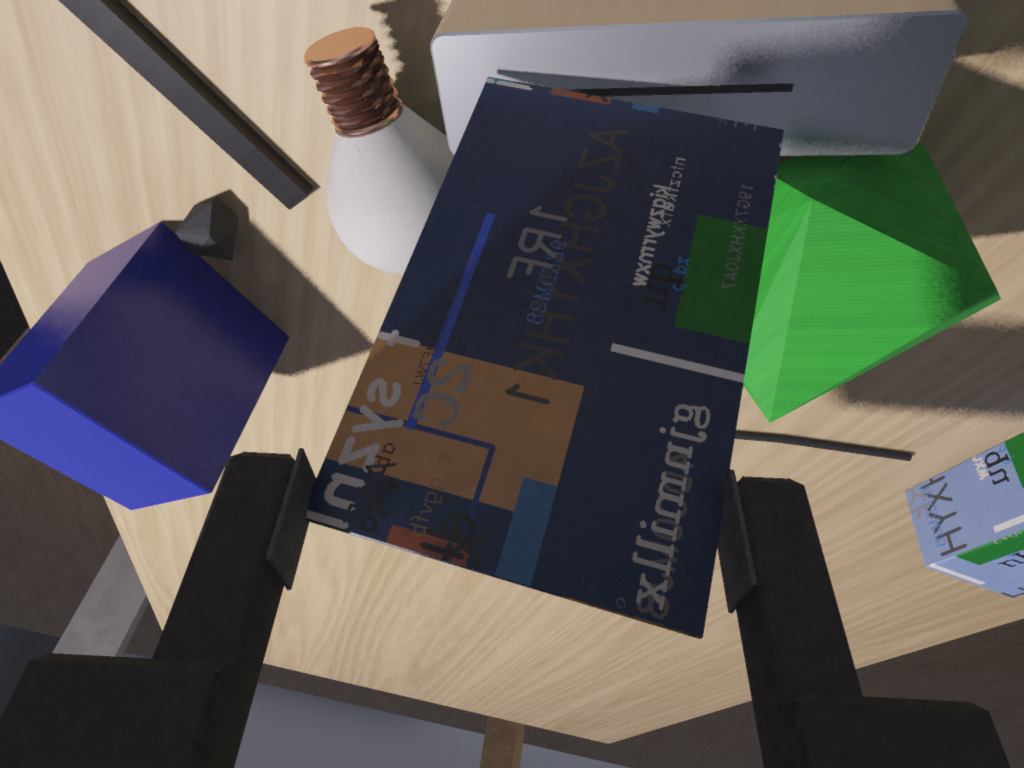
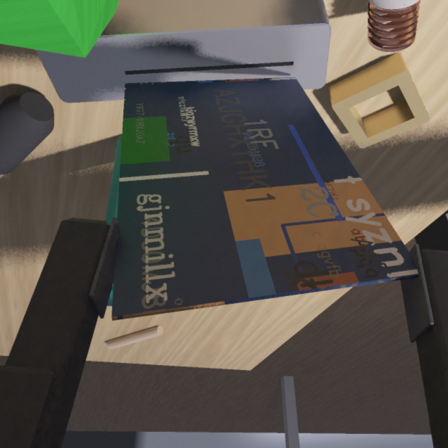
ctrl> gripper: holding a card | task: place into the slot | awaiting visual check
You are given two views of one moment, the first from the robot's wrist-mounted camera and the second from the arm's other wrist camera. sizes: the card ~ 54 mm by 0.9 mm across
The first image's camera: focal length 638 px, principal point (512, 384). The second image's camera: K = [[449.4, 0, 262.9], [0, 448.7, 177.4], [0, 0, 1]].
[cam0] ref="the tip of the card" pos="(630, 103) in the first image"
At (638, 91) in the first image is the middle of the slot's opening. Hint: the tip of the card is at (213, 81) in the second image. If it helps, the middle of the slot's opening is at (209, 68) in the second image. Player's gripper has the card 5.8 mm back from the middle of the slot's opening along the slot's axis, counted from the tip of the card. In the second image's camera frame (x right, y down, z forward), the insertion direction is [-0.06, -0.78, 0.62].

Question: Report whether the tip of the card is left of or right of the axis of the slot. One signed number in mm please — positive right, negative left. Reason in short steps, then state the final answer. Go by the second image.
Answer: Tip at (213, 81), slot at (209, 68)
Gap along the axis ≈ 5.8 mm
Pushed straight in, it lands at (213, 69)
Its miss has a component of 4.2 px right
Scale that way ≈ 3.1 px/mm
Offset = 4.2 / 3.1 = 1.4 mm
=> 1.4
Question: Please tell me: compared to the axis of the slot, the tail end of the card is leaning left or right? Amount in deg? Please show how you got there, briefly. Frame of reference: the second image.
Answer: Tip at (213, 81)
50 mm back along its center line: (241, 172)
If it were straight, that would be at (210, 210)
The difference has a component of 28.1 px right
At about 4.19 px/mm, that's 28.1 / 4.19 = 6.7 mm
Its tail end leans asin(6.7 / 50) = 8° that way, so its tip points left
=> 8° right
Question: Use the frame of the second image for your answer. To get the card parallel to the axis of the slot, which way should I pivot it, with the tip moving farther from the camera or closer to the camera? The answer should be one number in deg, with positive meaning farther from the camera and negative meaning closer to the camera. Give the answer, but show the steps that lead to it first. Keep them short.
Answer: If it were straight, the card would be seen about 39° from end-on
It's seen about 25° from end-on
Its tail end leans 39 - 25 = 14° closer to the camera, so its tip points farther from the camera
=> -14
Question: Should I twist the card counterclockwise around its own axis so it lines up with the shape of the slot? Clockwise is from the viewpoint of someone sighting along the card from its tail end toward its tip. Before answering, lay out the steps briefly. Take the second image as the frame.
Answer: Across its tip, its midline runs from (129, 84) to (291, 78)
Matched to the slot, that would run from (131, 93) to (291, 69)
So it's rolled about 7° clockwise
=> Yes
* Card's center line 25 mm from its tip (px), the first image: (599, 210)
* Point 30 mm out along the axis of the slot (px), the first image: (634, 184)
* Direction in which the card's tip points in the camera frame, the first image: [0.28, -0.88, 0.39]
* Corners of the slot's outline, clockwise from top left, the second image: (126, 70), (291, 61), (291, 65), (128, 74)
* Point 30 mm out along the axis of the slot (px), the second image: (207, 134)
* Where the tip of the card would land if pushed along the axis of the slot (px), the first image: (631, 88)
